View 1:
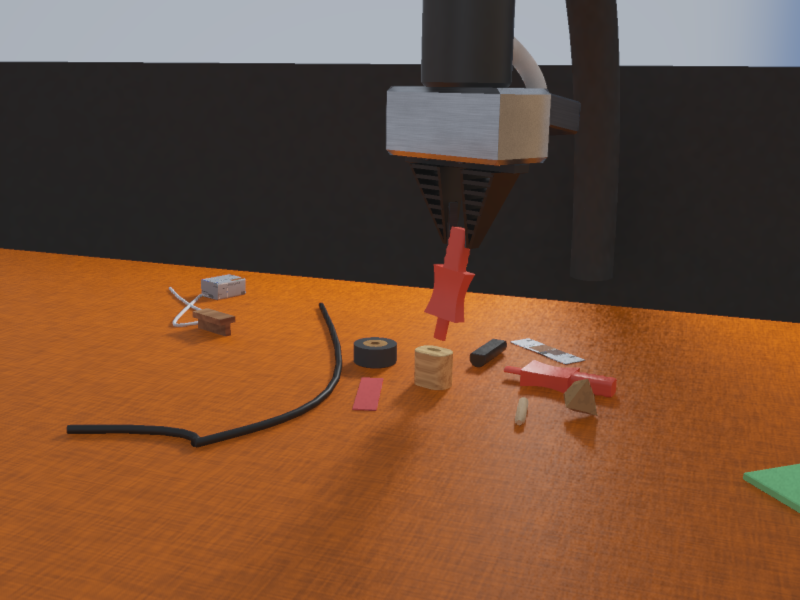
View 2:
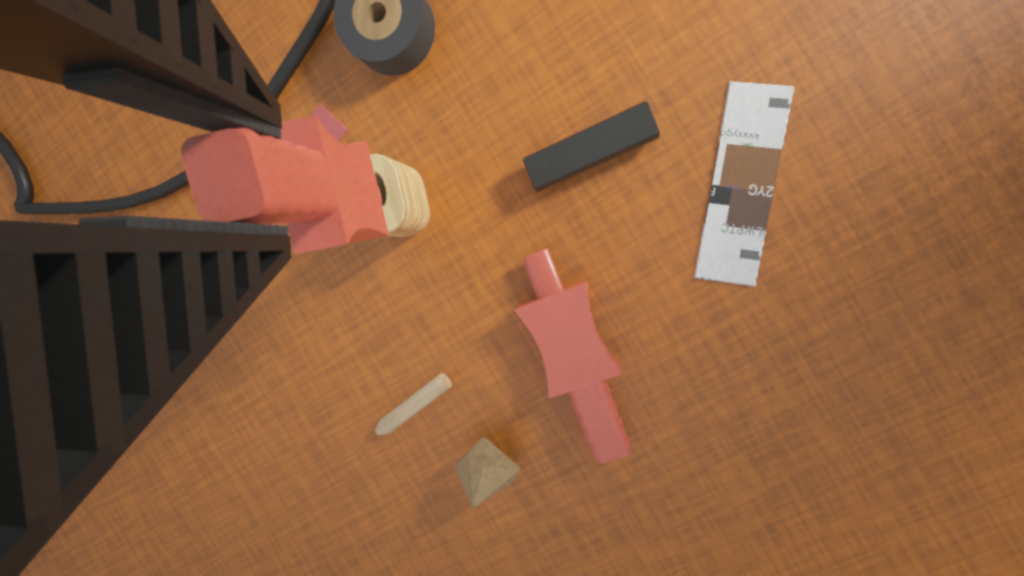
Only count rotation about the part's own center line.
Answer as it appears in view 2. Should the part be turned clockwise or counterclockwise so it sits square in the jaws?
clockwise
